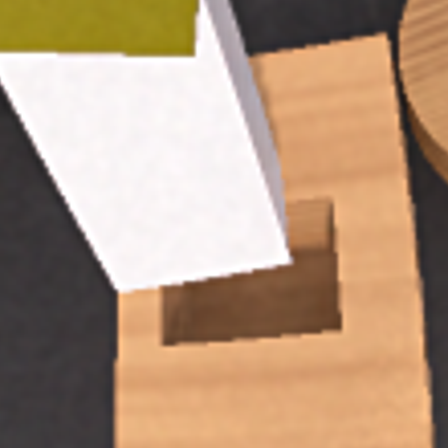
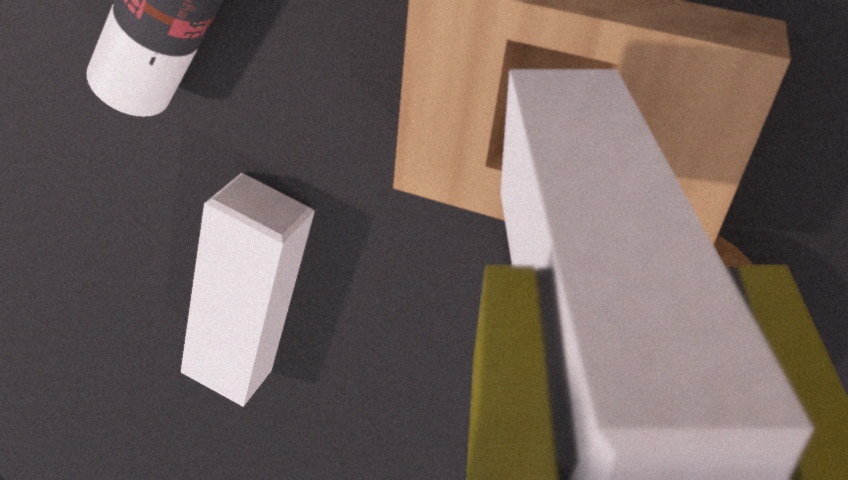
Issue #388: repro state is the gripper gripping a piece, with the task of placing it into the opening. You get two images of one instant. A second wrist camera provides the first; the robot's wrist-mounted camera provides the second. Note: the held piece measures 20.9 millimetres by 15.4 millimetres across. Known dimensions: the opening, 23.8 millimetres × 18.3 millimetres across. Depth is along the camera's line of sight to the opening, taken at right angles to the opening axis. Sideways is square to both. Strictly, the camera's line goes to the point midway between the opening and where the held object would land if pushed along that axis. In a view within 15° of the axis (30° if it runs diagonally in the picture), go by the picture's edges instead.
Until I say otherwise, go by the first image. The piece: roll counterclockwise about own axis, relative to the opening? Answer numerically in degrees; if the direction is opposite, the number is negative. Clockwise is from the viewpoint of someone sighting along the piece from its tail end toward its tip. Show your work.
Across its tip, its midline runs from [133, 246] to [277, 220]
Matched to the opening, that would run from [134, 241] to [278, 225]
So it's rolled about 6° counterclockwise
=> +6

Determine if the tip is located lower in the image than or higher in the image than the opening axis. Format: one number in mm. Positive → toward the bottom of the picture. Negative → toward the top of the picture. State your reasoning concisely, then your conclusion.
Tip at [204, 234], opening at [248, 272]
Gap along the axis ≈ 9.9 mm
Pushed straight in, it lands at [224, 255]
Its miss has a component of 19.9 px toward the top of the picture
Scale that way ≈ 7.17 px/mm
Offset = 19.9 / 7.17 = 2.8 mm
=> -2.8

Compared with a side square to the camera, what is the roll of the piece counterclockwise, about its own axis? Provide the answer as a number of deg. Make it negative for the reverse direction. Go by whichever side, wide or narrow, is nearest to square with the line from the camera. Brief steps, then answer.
Across its tip, its midline runs from [133, 246] to [277, 220]
Square to the camera, that would run from [135, 262] to [273, 204]
So it's rolled about 16° clockwise
=> -16

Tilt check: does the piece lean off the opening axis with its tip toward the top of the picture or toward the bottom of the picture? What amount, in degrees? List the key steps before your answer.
Tip at [204, 234]
20 mm back along its center line: [158, 123]
If it were straight, that would be at [154, 180]
The difference has a component of 60.8 px toward the top of the picture
At about 8.57 px/mm, that's 60.8 / 8.57 = 7.1 mm
Its tail end leans asin(7.1 / 20) = 21° that way, so its tip points toward the bottom of the picture
=> down, 21 degrees
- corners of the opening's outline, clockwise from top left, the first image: [161, 216], [332, 195], [342, 330], [161, 346]
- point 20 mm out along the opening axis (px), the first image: [208, 228]
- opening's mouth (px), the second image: [547, 119]
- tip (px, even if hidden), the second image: [554, 130]
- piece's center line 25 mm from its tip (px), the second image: [583, 223]
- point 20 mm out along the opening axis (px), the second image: [517, 173]
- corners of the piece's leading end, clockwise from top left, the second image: [516, 74], [605, 74], [588, 182], [507, 182]
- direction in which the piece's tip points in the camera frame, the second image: [0.00, -0.59, 0.81]
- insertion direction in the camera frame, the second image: [0.35, -0.52, 0.78]
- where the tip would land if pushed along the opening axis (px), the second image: [567, 106]
